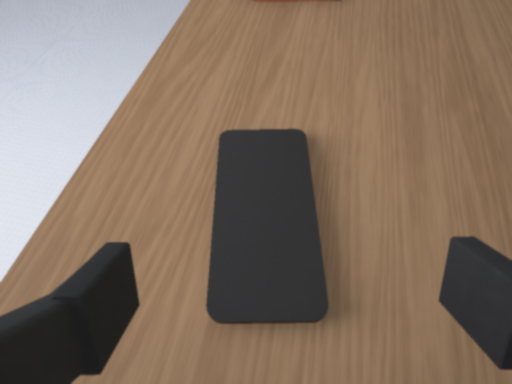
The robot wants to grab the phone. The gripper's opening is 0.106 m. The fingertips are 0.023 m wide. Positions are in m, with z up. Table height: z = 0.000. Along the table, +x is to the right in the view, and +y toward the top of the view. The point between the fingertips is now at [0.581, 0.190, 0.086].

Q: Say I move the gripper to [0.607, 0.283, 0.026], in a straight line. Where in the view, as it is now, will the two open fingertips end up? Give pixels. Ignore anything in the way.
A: [234, 165] and [391, 162]

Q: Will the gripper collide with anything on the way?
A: No
